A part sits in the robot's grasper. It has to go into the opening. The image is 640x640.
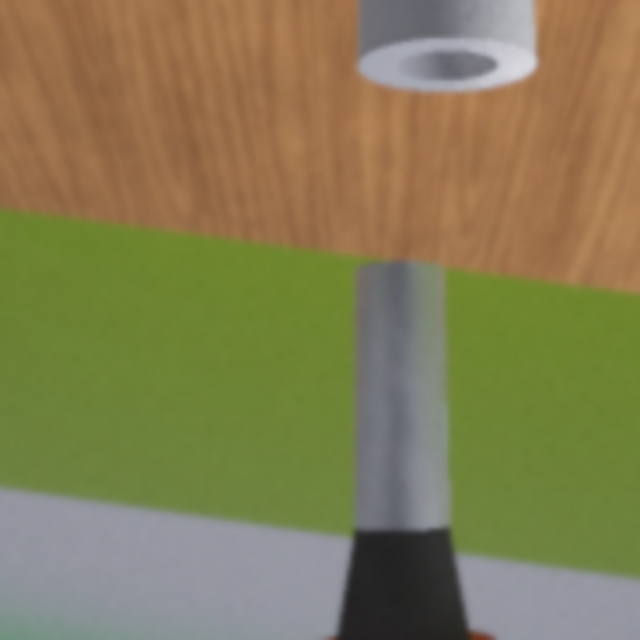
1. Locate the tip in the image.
[399, 266]

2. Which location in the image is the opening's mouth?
[447, 66]

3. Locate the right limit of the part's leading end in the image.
[443, 265]

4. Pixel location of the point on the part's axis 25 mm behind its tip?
[403, 623]

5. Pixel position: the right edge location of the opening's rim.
[498, 65]

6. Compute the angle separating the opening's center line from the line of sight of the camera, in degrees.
73 deg

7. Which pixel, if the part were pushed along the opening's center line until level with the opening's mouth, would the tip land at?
[398, 91]

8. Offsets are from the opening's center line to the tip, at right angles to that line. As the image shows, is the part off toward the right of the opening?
No

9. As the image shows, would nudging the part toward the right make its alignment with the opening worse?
No

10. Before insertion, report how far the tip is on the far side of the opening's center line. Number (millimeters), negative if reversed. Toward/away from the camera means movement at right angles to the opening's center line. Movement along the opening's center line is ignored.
7

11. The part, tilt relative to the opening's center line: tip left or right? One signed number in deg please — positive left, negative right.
0

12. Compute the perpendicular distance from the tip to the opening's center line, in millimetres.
8 mm
